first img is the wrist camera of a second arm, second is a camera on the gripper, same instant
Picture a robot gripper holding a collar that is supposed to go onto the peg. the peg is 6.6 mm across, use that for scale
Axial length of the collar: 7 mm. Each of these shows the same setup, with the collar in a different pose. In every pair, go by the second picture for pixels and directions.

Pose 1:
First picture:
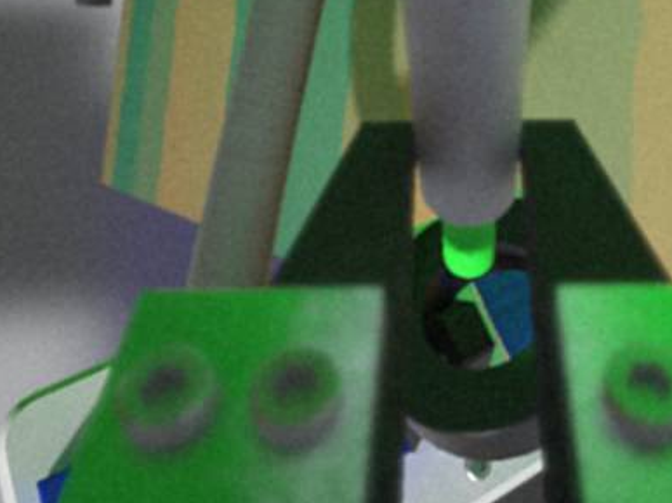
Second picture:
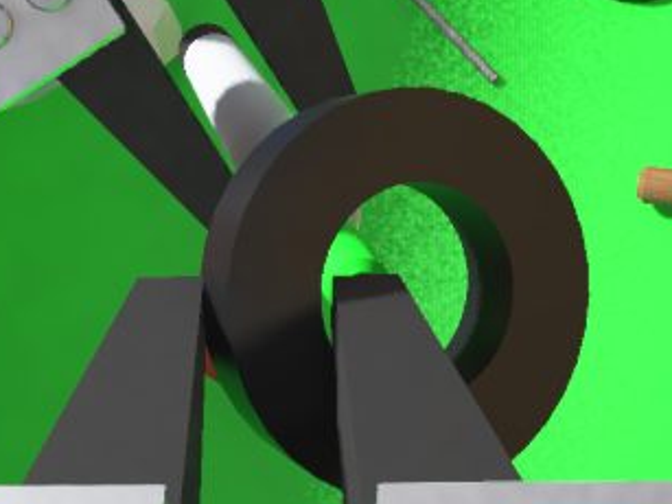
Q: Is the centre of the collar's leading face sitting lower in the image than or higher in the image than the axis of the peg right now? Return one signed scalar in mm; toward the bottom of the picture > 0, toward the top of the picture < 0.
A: -4.0
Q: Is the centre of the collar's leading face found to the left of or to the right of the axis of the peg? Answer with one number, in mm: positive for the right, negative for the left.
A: -0.3
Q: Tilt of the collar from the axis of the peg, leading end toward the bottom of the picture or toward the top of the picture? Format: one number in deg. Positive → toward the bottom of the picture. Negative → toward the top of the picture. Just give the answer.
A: +18
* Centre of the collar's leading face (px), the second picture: (380, 283)
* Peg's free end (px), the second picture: (361, 292)
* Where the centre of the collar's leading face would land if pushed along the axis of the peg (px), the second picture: (360, 255)
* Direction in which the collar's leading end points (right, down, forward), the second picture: [-0.35, 0.04, 0.94]

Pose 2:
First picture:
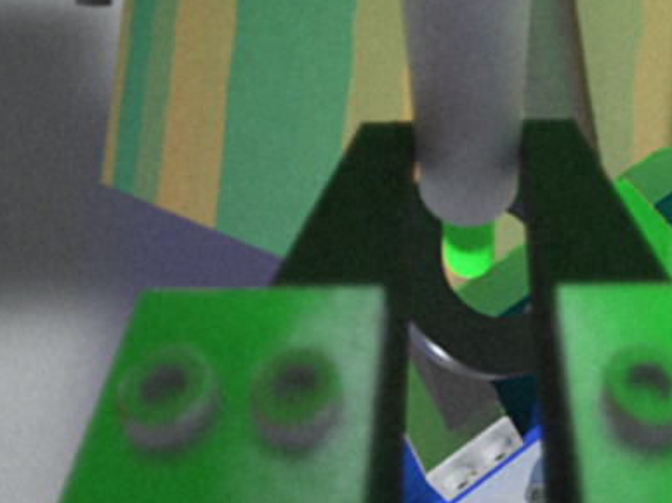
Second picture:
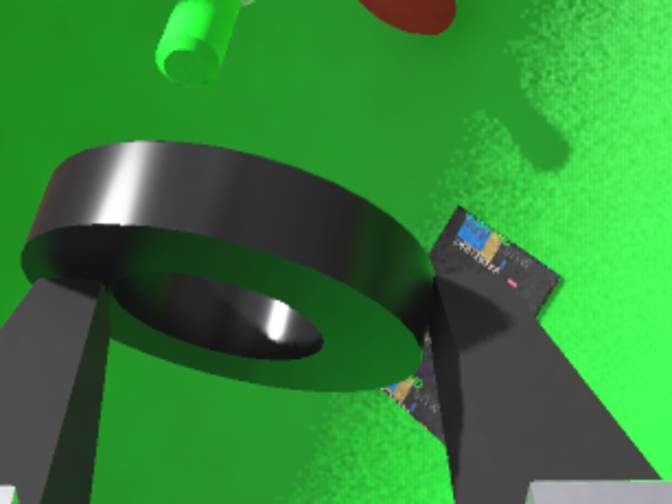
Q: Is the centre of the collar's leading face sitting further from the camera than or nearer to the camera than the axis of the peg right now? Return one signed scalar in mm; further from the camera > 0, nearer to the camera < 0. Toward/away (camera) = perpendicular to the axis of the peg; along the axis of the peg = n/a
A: +2.4
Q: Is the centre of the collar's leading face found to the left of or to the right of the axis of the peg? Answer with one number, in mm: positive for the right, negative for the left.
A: +9.5
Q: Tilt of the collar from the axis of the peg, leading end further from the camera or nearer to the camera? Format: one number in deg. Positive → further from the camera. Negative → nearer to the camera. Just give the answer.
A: -19
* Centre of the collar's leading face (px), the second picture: (237, 242)
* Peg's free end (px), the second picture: (185, 67)
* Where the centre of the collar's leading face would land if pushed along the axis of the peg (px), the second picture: (270, 113)
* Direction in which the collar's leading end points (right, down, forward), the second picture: [0.24, -0.84, 0.48]

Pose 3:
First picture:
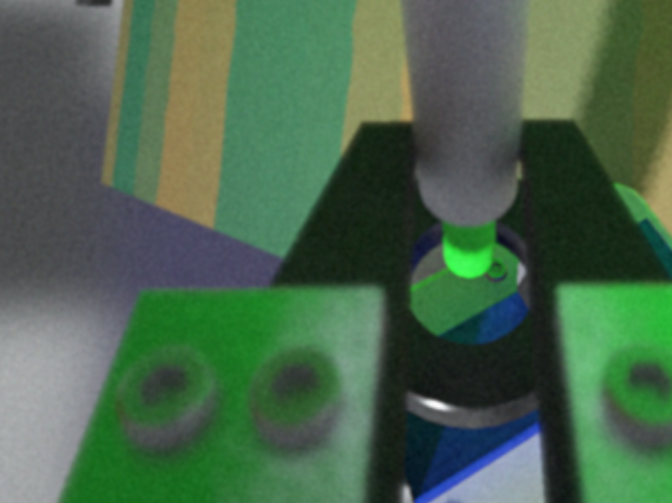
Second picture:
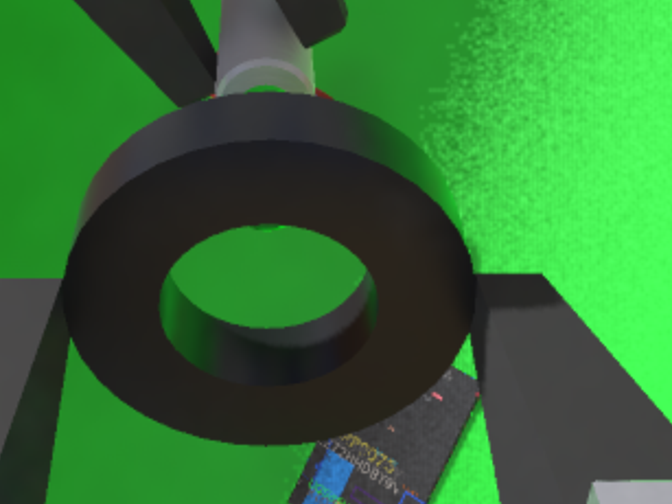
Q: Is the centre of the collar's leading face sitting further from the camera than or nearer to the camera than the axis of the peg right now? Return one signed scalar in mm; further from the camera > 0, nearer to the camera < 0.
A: 0.0
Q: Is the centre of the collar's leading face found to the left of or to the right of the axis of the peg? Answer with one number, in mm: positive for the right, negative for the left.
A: 0.0
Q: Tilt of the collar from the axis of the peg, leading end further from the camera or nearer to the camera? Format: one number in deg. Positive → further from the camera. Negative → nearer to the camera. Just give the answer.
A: 0
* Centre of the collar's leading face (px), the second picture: (267, 253)
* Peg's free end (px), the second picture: (267, 210)
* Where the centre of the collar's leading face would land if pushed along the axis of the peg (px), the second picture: (267, 210)
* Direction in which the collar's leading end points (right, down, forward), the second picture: [0.01, -0.55, 0.83]

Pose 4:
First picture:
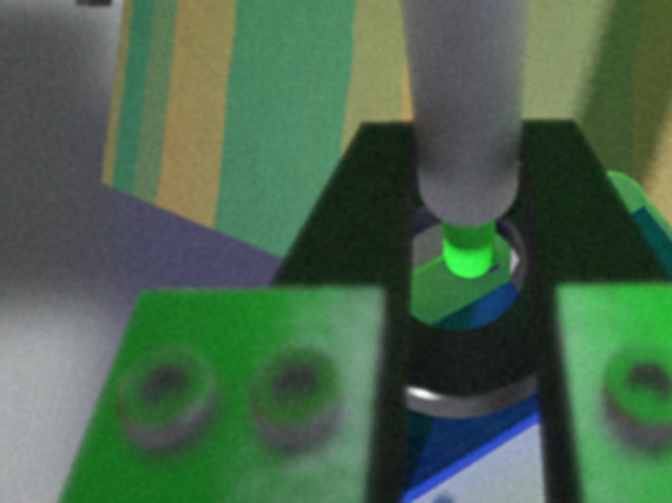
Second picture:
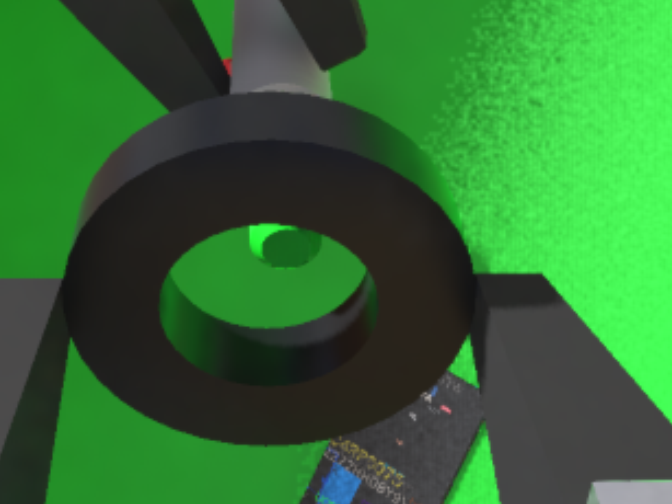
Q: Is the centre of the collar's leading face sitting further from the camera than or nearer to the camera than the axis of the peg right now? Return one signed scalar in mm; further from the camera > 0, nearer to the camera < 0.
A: +0.4
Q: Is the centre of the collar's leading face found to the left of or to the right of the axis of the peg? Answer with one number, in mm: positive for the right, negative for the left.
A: -1.7
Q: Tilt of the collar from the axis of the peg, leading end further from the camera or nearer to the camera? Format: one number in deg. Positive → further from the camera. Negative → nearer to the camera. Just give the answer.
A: 0
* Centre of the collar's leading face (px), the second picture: (267, 253)
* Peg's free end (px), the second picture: (286, 248)
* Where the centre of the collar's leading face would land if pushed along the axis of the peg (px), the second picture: (267, 252)
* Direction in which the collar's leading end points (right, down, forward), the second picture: [0.01, -0.55, 0.83]

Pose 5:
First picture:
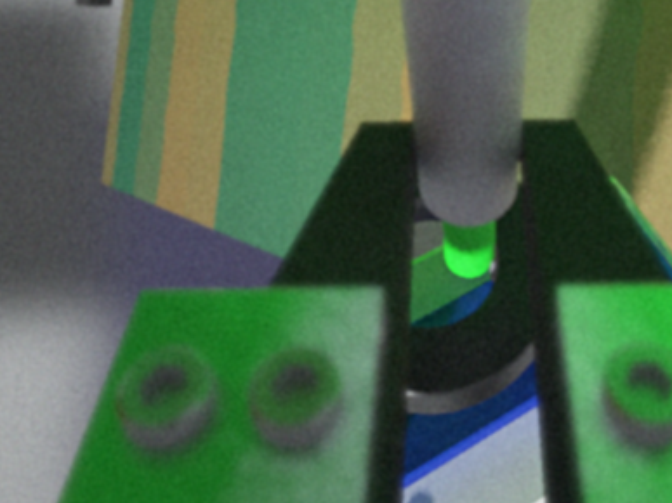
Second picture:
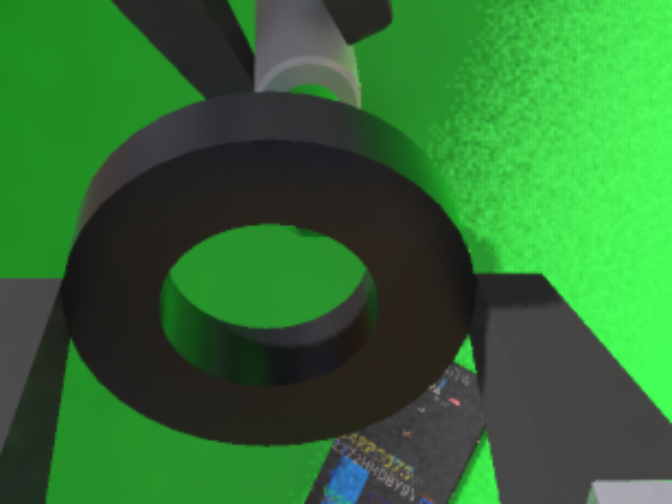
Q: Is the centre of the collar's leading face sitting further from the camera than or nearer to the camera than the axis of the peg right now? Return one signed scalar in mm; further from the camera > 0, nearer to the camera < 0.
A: +2.7
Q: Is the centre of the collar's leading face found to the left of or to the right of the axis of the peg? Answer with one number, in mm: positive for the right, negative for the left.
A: -4.7
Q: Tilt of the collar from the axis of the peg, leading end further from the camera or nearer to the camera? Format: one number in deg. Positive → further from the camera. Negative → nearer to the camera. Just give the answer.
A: 0
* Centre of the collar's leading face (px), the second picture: (267, 253)
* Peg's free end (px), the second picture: (317, 217)
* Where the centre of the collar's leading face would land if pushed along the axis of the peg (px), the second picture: (267, 243)
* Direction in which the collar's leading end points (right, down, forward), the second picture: [0.00, -0.55, 0.83]
